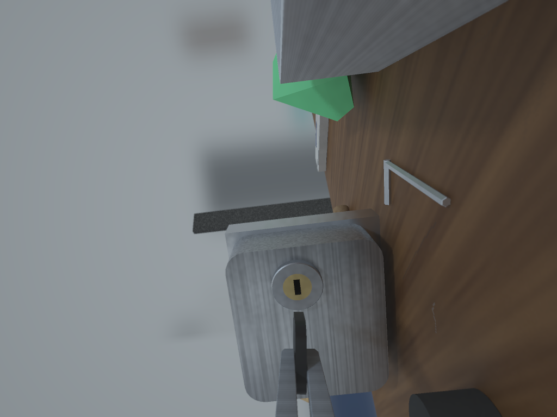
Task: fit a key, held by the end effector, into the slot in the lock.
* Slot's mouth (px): [297, 287]
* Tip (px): [295, 323]
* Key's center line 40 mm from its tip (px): [300, 357]
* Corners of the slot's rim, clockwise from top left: [293, 279], [299, 279], [301, 294], [295, 295]
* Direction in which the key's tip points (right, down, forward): [0.02, 0.06, 1.00]
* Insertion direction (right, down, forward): [0.00, -0.24, 0.97]
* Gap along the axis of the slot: 9.7 mm
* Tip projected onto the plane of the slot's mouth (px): [294, 311]
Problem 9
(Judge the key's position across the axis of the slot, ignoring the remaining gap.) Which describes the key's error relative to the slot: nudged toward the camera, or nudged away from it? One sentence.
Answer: It's nudged away from the camera.
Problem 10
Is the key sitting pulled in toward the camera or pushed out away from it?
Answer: Pushed out away from the camera, 12.5 mm.
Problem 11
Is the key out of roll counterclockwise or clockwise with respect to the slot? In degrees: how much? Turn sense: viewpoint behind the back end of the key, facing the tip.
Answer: Clockwise, 7°
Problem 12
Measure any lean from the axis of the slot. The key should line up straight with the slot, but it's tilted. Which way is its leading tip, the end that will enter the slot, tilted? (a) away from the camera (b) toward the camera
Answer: a
